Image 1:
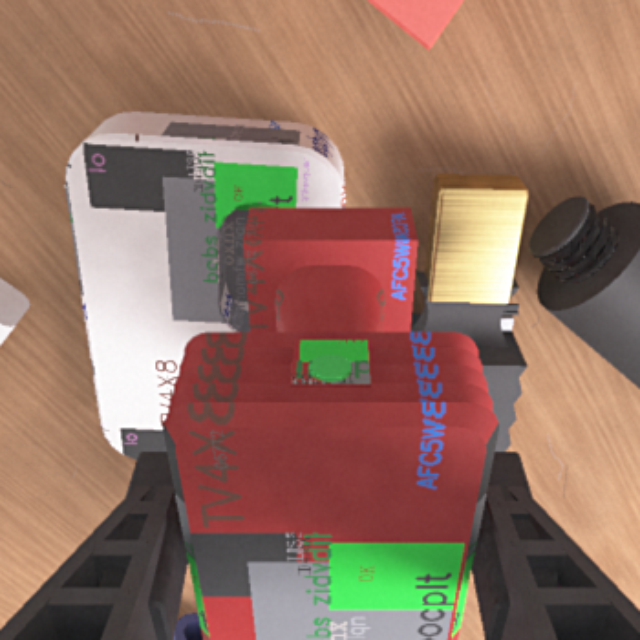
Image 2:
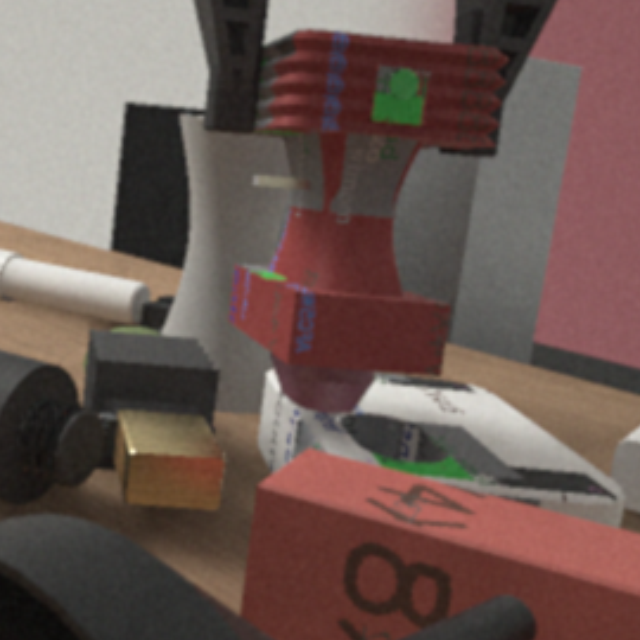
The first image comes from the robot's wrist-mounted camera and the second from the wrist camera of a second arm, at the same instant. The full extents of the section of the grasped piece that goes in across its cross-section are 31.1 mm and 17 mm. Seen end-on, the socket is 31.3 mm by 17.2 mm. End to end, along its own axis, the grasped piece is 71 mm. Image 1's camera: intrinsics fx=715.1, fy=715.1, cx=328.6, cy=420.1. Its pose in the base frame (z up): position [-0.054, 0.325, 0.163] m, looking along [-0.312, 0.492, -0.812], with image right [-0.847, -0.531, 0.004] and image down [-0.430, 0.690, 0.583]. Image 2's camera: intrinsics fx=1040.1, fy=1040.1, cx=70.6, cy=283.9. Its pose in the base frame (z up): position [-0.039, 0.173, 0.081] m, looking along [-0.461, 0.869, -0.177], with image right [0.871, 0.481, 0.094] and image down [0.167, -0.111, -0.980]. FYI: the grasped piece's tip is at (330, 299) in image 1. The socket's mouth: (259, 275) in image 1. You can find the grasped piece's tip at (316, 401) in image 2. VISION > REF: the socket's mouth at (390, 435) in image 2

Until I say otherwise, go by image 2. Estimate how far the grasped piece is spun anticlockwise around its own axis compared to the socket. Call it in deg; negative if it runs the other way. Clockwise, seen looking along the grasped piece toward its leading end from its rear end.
4
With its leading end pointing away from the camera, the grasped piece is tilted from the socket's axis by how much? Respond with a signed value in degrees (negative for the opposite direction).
-4
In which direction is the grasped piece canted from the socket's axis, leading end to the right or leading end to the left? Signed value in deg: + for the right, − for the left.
1
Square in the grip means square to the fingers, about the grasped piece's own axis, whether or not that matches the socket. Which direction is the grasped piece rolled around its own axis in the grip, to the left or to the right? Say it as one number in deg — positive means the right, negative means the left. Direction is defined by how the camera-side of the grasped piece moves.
0
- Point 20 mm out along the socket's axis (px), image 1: (251, 318)
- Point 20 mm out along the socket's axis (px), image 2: (404, 341)
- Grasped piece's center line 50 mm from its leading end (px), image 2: (345, 158)
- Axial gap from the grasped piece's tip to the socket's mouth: 5.3 mm
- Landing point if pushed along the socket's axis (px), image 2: (312, 425)
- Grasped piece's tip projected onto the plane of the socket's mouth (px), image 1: (330, 288)
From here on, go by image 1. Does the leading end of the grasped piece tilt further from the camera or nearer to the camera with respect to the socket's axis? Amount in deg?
Nearer, 4°
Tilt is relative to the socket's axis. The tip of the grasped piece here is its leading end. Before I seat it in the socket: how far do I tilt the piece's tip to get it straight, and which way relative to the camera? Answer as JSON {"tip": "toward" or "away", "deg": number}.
{"tip": "away", "deg": 4}
